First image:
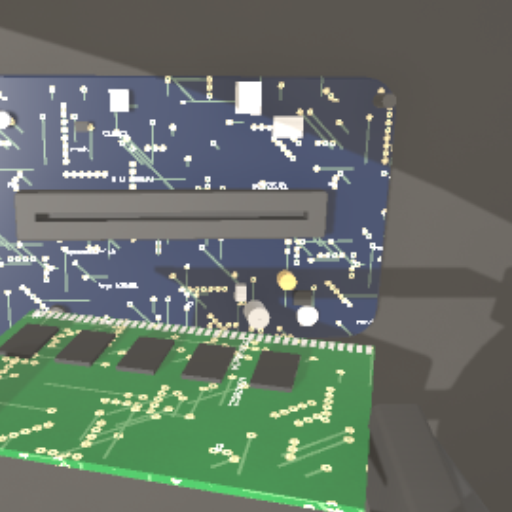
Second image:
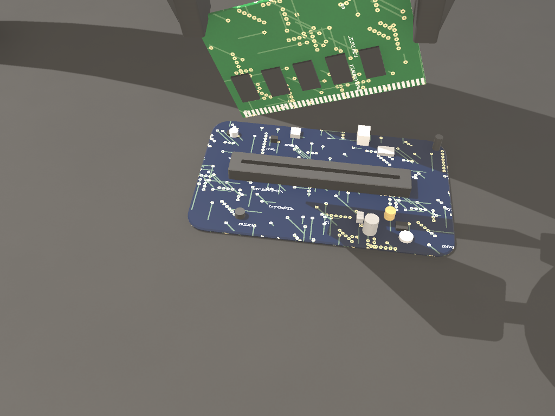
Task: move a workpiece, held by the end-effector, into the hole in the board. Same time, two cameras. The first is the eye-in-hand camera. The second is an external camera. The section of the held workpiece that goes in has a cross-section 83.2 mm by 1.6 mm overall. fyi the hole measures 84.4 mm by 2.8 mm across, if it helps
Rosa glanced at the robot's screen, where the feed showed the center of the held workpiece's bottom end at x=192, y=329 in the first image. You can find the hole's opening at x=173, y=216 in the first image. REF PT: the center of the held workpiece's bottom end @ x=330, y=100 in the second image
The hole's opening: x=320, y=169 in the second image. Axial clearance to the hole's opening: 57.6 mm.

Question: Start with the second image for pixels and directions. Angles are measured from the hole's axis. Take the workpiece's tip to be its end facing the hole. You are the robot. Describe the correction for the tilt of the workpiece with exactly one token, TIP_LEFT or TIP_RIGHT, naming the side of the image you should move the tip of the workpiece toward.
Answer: TIP_LEFT

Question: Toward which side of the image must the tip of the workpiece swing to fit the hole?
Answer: Left

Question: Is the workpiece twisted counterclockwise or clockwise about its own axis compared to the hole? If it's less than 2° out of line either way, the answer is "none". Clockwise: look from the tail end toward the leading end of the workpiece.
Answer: none

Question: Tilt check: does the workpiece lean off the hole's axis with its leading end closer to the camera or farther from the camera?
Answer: Farther

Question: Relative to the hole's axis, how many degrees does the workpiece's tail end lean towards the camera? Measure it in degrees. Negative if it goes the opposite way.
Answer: 6.4

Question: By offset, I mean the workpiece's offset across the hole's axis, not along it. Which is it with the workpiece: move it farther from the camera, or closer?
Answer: Move it farther from the camera, 16.5 mm.

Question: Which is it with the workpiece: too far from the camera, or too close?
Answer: Too close to the camera, 16.5 mm.
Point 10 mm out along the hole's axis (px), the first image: x=175, y=222
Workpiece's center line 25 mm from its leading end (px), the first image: x=160, y=380
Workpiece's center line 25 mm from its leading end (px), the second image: x=314, y=57
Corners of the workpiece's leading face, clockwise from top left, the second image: x=247, y=115, x=421, y=82, x=421, y=85, x=247, y=117
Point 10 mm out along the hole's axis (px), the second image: x=321, y=155
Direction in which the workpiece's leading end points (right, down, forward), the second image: [0.32, 0.59, 0.74]
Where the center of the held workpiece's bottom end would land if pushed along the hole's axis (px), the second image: x=319, y=191
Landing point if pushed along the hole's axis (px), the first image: x=176, y=268

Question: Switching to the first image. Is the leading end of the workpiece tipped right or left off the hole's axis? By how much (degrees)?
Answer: 20.0° right

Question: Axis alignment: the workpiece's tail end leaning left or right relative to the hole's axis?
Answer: Left
